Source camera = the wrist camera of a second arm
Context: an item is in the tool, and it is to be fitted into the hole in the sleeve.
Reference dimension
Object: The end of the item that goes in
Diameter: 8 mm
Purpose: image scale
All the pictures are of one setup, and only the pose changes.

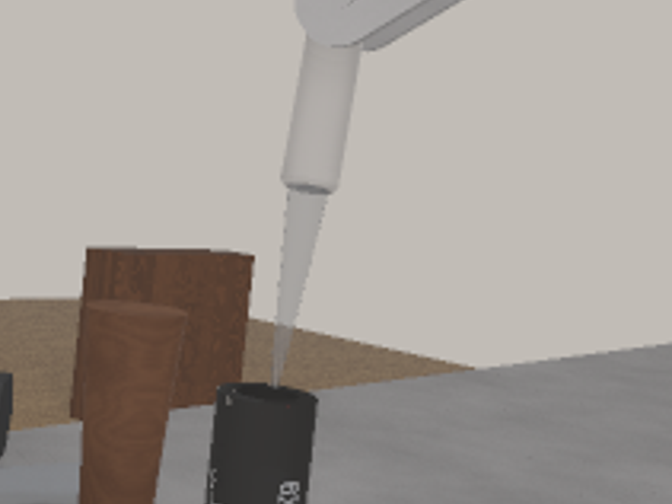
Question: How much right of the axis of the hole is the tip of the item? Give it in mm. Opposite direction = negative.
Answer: 1.0
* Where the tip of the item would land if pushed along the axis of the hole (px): [273, 388]

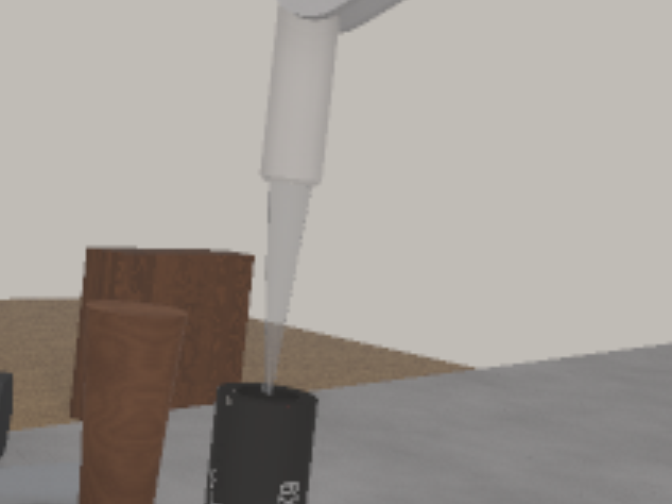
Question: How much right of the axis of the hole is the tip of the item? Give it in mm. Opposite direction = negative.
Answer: 0.0
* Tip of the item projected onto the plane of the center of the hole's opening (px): [267, 393]
